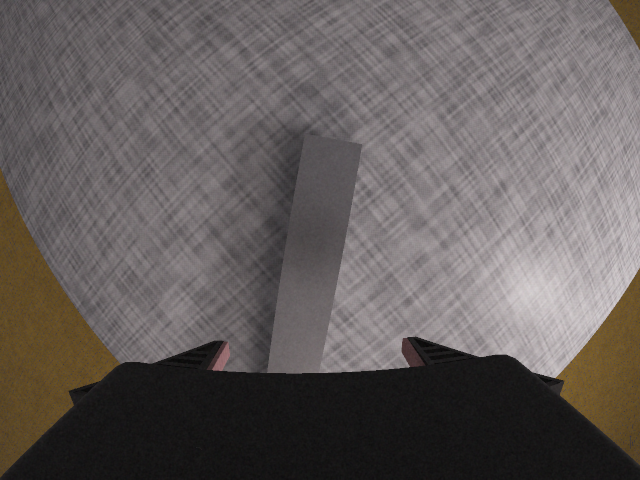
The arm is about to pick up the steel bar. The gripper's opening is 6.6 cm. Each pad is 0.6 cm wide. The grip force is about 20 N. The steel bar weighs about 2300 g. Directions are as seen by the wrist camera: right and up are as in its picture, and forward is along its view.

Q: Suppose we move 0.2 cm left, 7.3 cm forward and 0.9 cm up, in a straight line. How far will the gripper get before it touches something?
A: All the way

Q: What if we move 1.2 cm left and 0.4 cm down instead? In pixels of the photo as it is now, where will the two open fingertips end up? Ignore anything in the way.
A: [200, 355] and [370, 356]

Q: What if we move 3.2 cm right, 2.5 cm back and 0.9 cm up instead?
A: [310, 354] and [510, 335]

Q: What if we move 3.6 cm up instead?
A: [225, 254] and [404, 251]

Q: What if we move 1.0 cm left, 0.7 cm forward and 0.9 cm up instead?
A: [211, 320] and [375, 319]
